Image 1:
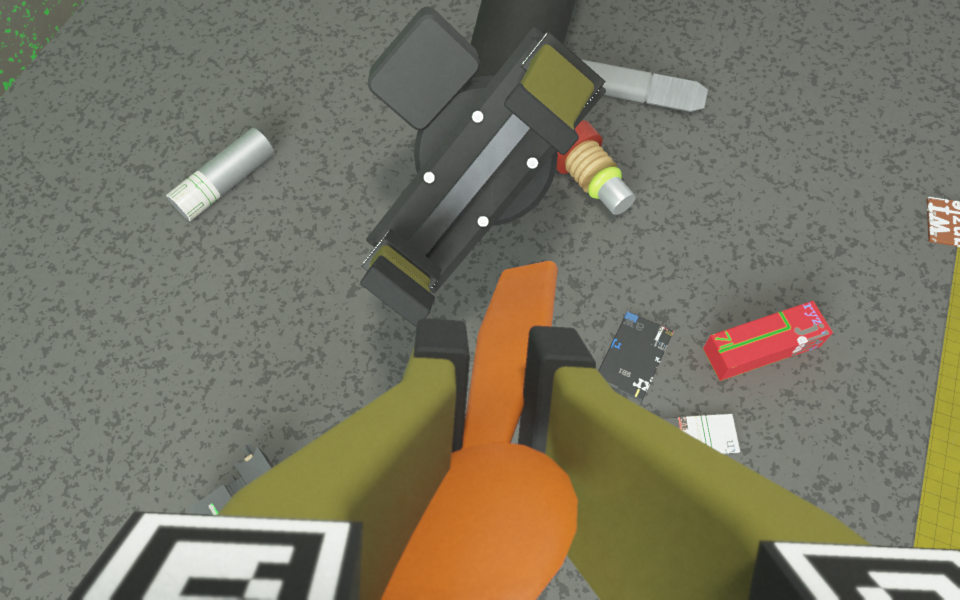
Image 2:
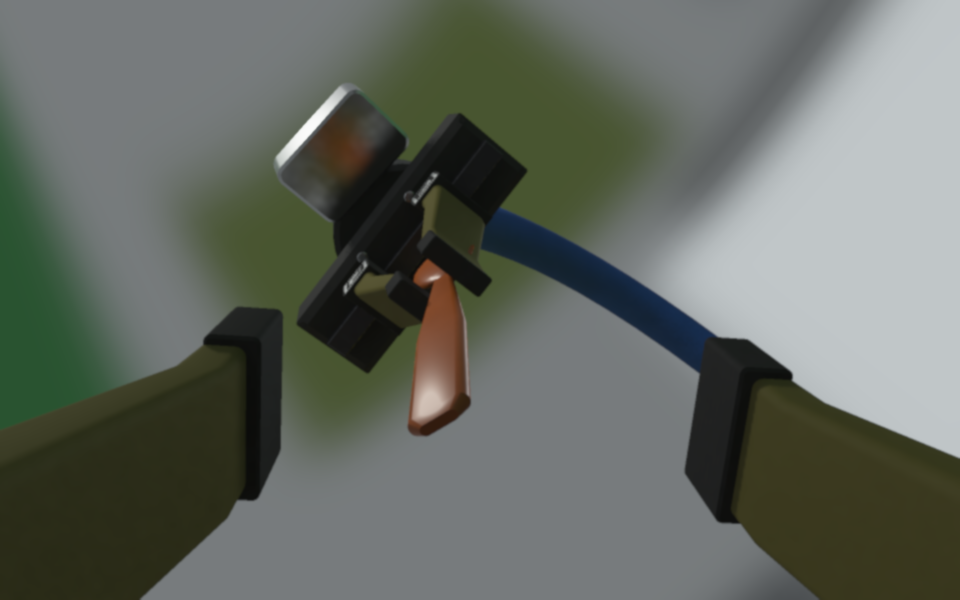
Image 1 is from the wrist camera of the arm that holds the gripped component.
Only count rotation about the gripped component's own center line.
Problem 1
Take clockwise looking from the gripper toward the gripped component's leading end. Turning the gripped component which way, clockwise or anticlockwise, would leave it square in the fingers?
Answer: Clockwise

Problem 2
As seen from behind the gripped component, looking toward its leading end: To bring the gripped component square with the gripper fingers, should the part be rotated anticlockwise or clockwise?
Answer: Clockwise

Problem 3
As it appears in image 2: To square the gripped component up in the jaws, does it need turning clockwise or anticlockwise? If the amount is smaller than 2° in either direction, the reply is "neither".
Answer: Anticlockwise
